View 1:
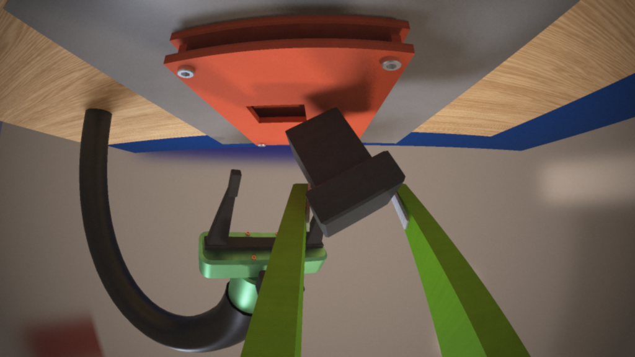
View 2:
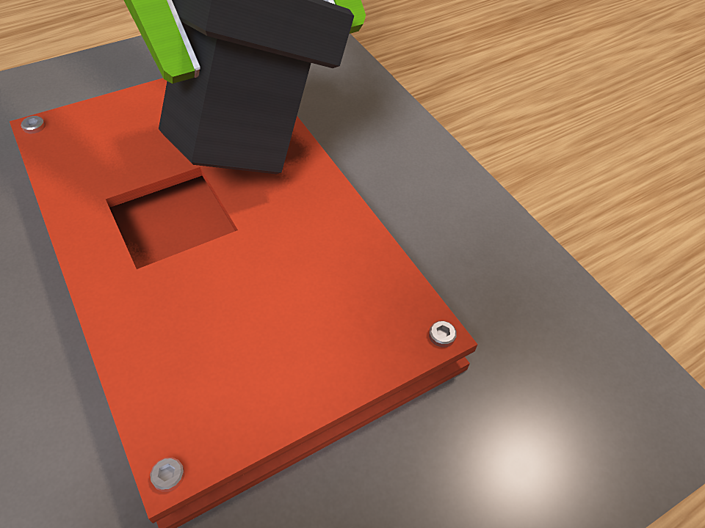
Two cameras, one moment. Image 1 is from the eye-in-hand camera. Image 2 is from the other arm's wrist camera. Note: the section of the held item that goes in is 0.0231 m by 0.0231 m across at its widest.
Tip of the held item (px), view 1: [312, 132]
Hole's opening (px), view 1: [278, 114]
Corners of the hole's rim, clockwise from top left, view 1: [245, 106], [304, 104], [307, 122], [258, 123]
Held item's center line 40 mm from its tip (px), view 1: [361, 211]
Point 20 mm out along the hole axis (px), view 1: [277, 156]
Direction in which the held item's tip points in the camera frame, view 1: [-0.46, -0.81, 0.35]
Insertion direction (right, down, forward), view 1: [0.00, -1.00, 0.08]
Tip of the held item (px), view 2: [218, 153]
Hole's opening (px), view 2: [170, 214]
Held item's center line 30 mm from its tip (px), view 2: [246, 28]
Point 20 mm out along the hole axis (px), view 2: [151, 153]
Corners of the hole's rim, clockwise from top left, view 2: [105, 199], [200, 166], [238, 230], [136, 269]
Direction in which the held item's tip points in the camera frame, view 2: [-0.30, 0.88, 0.37]
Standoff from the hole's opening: 9.9 mm
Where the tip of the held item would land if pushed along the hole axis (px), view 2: [224, 182]
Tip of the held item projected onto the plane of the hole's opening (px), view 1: [313, 111]
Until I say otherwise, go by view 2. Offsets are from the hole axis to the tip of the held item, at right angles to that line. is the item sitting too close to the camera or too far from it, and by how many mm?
too far from the camera, 7.2 mm
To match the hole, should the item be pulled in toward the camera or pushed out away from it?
Pulled in
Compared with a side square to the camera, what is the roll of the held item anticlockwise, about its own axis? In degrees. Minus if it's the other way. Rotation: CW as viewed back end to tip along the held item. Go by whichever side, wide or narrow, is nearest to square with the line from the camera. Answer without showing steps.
26
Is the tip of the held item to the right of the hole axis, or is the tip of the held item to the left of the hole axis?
Right
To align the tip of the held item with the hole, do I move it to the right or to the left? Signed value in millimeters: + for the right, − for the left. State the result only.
-14.8
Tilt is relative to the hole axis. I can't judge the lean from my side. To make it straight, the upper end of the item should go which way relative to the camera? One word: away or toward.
toward
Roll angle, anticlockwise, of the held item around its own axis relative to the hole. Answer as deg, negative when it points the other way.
0
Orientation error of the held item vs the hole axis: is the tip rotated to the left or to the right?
Left
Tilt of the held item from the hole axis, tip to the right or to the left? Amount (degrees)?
Left, 24 degrees
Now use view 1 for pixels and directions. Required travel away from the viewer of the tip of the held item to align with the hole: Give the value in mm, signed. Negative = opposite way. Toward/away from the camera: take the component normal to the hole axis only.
5.7
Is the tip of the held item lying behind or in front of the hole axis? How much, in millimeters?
In front, 5.7 mm
